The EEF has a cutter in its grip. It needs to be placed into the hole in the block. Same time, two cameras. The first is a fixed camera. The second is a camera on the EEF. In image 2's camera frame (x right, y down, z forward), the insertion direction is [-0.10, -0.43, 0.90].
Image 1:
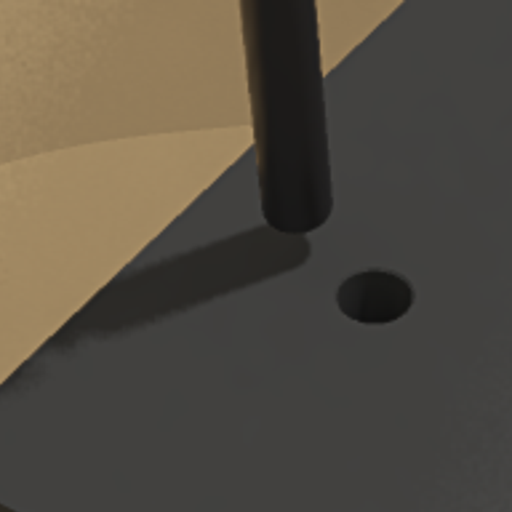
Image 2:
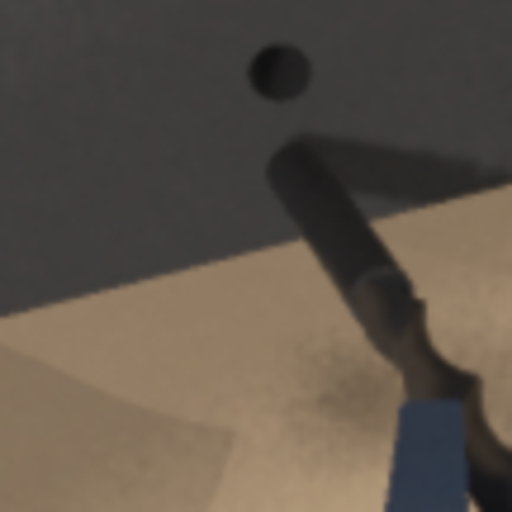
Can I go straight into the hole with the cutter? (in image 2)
Not yet. Tilt the cutter's rear end 10 degrees left and 5 degrees away from the camera, pivoting on its leading end. Move the cutter 8.7 mm towards the camera. Then slide it straight in.
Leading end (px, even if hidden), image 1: (297,208)
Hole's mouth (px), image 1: (374,295)
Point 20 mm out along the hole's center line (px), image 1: (380,111)
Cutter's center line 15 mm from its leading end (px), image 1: (286,96)
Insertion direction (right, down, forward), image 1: [0.06, 0.63, 0.77]
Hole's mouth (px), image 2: (280,73)
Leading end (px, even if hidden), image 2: (293,168)
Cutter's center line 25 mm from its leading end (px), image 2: (357,261)
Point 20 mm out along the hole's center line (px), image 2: (292,160)
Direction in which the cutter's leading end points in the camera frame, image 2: [-0.27, -0.33, 0.91]
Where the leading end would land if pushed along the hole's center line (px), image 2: (291,150)
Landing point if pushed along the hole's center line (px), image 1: (297,245)
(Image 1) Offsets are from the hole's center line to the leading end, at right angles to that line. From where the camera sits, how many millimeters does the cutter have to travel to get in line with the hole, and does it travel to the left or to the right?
6.4 mm, to the right
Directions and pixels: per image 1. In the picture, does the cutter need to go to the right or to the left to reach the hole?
It needs to go to the right.
